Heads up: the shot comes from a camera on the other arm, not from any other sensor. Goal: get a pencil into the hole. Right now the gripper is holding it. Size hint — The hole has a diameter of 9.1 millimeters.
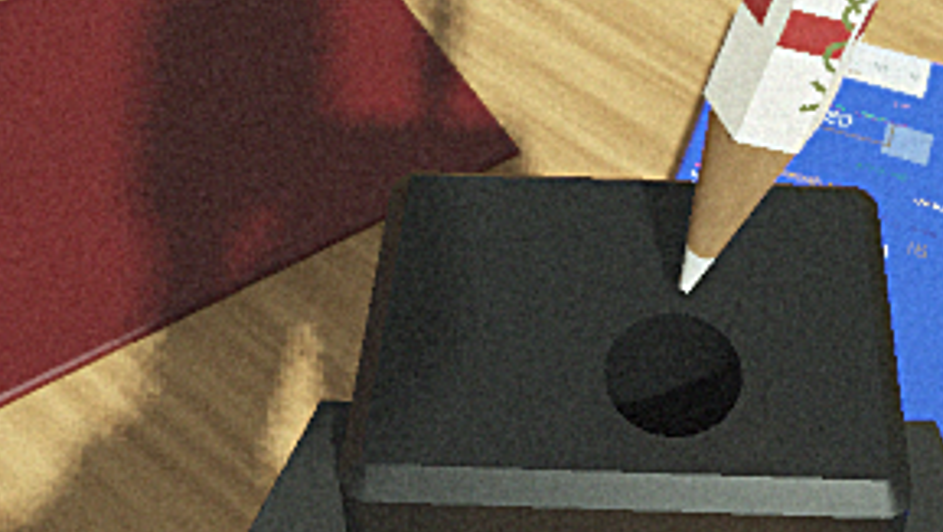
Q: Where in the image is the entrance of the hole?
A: (673, 373)
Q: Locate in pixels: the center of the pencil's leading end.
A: (685, 286)
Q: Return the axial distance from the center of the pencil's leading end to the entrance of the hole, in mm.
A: 2.8
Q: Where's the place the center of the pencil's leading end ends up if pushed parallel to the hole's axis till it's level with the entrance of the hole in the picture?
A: (683, 311)
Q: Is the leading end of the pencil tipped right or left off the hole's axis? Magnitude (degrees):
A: 14° left
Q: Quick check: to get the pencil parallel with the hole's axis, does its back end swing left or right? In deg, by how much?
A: 14° left
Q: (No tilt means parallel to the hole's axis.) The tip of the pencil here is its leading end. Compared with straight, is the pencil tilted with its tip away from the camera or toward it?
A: It's tilted with its tip toward the camera.
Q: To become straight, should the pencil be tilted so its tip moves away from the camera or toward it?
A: It should be tilted so its tip moves away from the camera.
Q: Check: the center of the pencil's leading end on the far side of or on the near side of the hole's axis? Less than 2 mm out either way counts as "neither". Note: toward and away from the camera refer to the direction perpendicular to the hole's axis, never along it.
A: Far side
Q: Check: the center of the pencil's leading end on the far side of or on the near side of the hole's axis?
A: Far side
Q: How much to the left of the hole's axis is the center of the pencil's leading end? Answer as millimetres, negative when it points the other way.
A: -0.4
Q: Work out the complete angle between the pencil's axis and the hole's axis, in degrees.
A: 15
